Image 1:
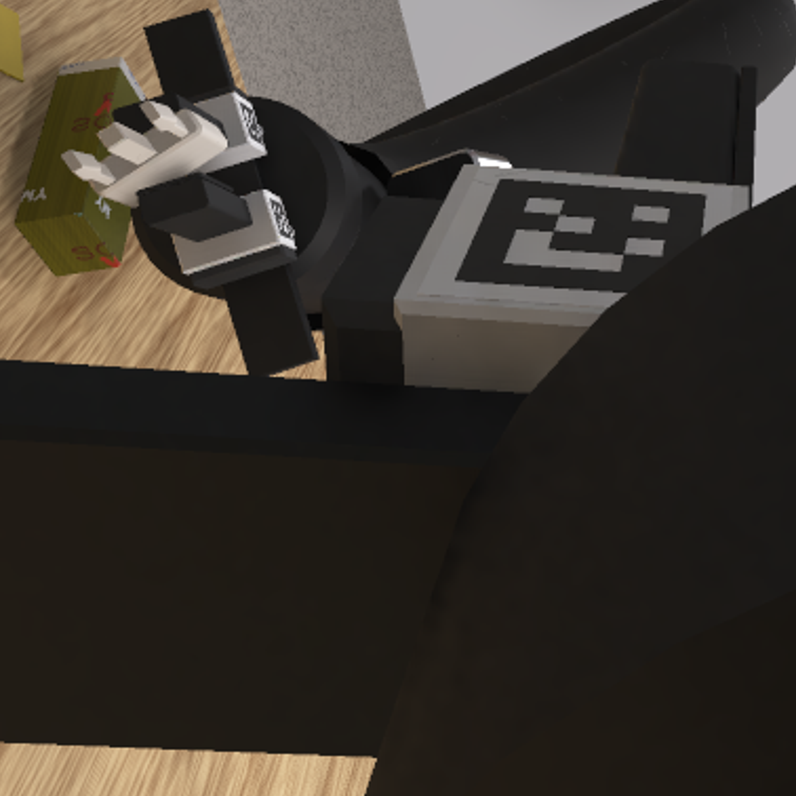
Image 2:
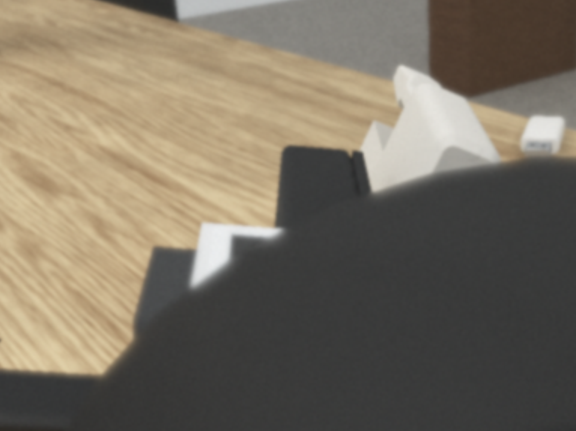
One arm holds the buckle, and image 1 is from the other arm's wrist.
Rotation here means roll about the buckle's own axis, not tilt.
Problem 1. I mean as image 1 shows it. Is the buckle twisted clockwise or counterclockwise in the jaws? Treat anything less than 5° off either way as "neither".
counterclockwise
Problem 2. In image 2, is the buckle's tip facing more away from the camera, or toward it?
away
